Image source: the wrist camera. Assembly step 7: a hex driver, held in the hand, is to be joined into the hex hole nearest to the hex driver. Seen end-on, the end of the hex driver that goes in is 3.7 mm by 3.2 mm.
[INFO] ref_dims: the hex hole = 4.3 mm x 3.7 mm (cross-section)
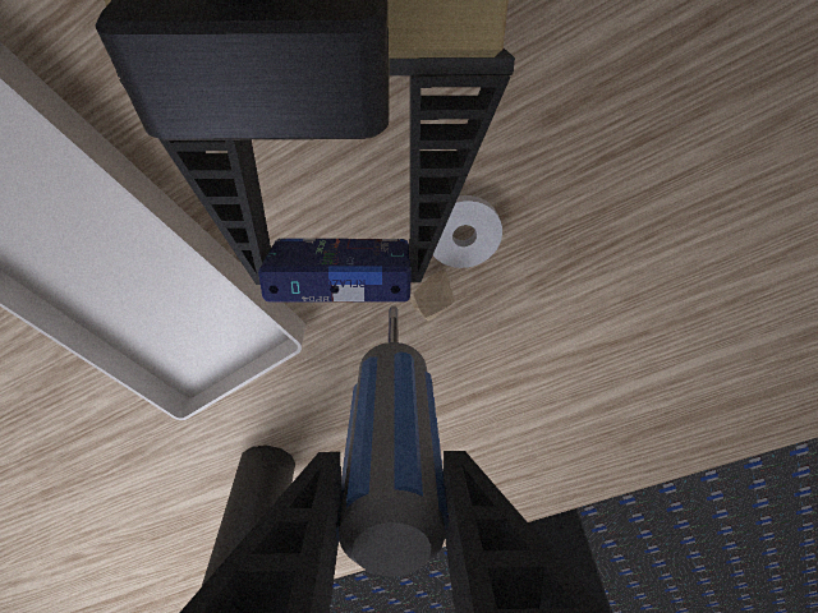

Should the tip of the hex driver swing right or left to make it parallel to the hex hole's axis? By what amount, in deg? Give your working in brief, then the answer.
Tip at x=393, y=309
50 mm back along its center line: x=393, y=382
If it were straight, that would be at x=393, y=393
The difference has a component of 0.5 px left
At about 3.31 px/mm, that's 0.5 / 3.31 = 0.2 mm
Its back end leans asin(0.2 / 50) = 0° that way
Final answer: 0°
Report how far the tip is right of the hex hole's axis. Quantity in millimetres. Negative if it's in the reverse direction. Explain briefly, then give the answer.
Tip at x=393, y=309, hex hole at x=395, y=289
Gap along the axis ≈ 18.1 mm
Pushed straight in, it lands at x=393, y=287
Its miss has a component of 1.9 px left
Scale that way ≈ 2.33 px/mm
Offset = 1.9 / 2.33 = 0.8 mm
Final answer: -0.8
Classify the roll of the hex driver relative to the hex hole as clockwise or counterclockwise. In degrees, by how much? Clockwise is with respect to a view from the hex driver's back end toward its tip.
Can't tell exactly from this view: somewhere between 4° clockwise and 35° counterclockwise. I'd look again from closer, or from another side.
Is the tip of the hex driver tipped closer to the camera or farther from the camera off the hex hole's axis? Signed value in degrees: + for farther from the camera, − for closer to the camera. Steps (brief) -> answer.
If it were straight, the hex driver would be seen about 31° from end-on
It's seen about 26° from end-on
Its back end leans 31 - 26 = 5° closer to the camera, so its tip points farther from the camera
Final answer: 5
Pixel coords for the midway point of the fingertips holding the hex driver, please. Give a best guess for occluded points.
x=392, y=482
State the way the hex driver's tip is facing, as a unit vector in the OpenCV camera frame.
[-0.02, -0.42, 0.91]
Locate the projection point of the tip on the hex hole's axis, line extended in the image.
x=395, y=311
